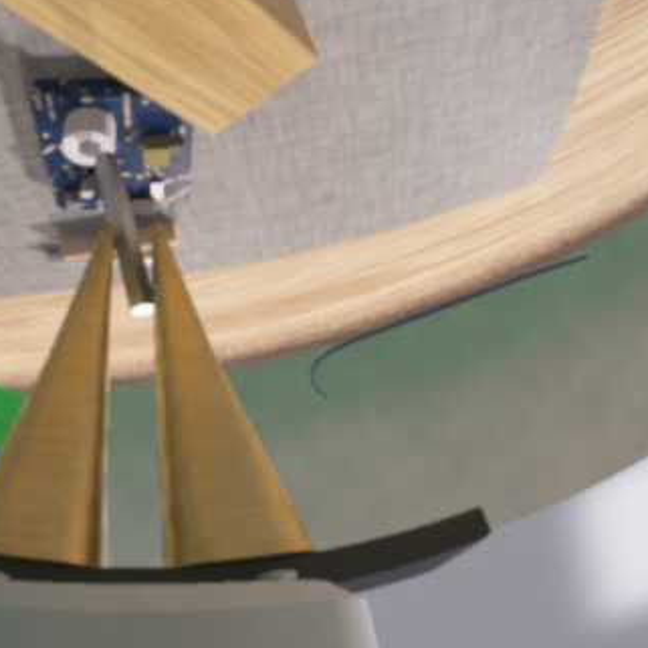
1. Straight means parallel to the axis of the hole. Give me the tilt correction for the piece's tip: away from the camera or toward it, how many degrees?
Toward the camera, 3°

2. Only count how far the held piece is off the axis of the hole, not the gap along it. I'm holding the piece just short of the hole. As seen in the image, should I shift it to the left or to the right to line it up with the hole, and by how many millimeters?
To the left, 5.4 mm

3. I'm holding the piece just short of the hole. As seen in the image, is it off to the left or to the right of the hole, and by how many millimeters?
To the right, 5.4 mm

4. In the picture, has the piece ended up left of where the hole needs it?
No

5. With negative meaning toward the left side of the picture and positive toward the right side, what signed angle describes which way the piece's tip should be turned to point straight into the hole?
+12°

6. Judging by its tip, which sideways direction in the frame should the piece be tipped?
Right

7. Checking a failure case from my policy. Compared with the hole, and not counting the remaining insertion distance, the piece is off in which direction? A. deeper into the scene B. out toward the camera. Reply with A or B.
B

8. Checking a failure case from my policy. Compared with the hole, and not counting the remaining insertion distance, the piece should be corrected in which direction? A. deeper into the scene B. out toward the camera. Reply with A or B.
A
